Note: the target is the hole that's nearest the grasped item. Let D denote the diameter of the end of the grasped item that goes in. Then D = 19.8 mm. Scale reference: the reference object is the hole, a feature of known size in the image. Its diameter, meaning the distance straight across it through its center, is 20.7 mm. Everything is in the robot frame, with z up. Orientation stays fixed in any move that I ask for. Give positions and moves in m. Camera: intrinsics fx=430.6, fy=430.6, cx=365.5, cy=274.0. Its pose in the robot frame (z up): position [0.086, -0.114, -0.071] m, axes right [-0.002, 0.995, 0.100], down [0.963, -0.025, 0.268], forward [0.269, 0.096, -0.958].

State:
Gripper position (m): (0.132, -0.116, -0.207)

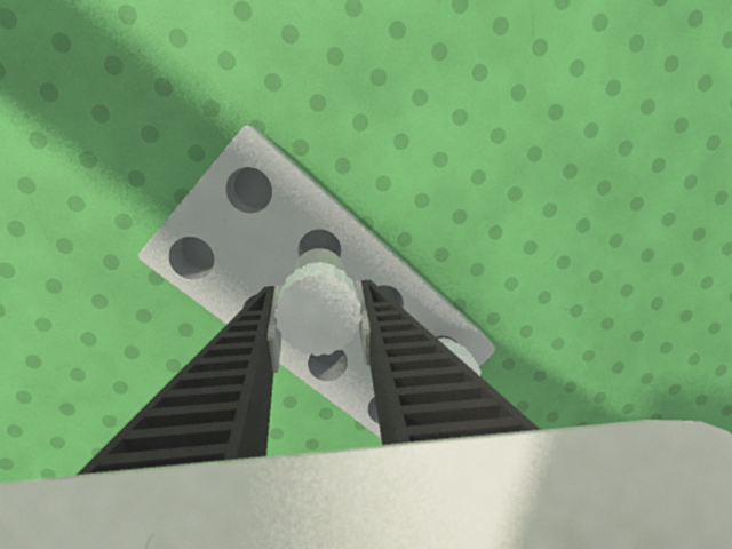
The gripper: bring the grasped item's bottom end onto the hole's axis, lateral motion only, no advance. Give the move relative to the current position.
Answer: (0.000, 0.000, 0.000)

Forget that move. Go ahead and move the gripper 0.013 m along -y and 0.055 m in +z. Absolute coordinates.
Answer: (0.132, -0.129, -0.152)
